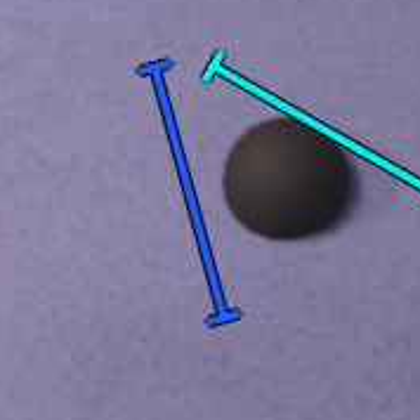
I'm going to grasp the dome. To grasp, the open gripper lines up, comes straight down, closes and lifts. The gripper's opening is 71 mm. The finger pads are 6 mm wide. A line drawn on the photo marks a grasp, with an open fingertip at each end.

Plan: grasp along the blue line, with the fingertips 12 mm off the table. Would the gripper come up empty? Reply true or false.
true
